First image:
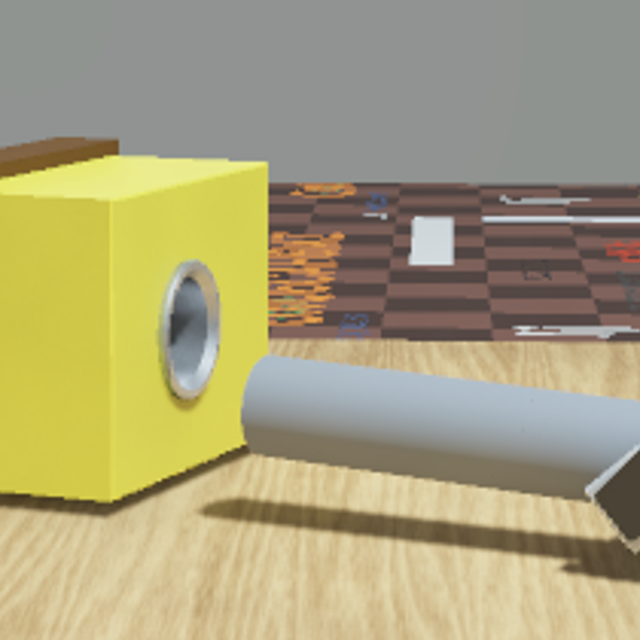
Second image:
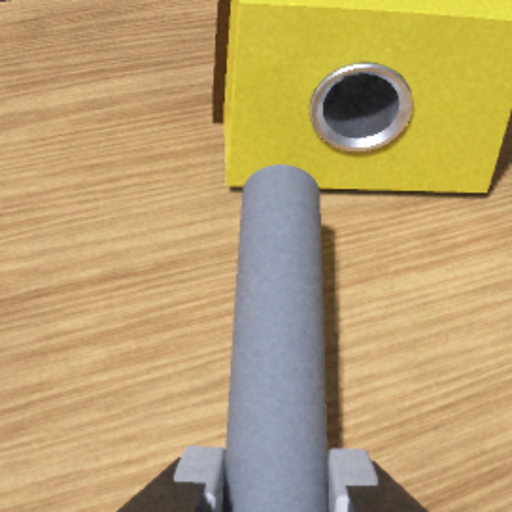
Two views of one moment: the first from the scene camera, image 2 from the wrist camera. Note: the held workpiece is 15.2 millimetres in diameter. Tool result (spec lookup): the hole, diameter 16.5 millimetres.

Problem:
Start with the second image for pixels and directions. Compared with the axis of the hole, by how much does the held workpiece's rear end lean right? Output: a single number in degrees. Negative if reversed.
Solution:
-5

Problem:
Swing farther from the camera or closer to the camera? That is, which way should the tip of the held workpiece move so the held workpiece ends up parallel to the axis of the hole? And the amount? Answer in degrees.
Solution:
1 degree farther

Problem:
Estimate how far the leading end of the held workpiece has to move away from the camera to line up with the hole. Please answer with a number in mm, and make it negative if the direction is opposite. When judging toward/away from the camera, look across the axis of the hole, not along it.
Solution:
-2.8
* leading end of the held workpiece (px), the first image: [264, 405]
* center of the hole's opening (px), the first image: [194, 329]
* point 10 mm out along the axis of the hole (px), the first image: [252, 333]
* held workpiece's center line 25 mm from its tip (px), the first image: [416, 425]
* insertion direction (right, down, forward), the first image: [-0.89, -0.02, 0.45]
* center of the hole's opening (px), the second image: [362, 110]
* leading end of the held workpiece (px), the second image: [281, 195]
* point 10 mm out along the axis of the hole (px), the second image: [369, 137]
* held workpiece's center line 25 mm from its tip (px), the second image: [279, 288]
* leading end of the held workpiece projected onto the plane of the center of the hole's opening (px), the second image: [274, 137]
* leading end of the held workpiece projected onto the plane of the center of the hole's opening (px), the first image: [147, 396]

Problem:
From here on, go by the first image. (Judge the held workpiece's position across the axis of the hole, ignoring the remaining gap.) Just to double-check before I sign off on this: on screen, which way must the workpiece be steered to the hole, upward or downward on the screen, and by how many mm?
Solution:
Upward, 10.8 mm

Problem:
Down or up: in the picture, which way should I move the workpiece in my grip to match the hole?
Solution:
up
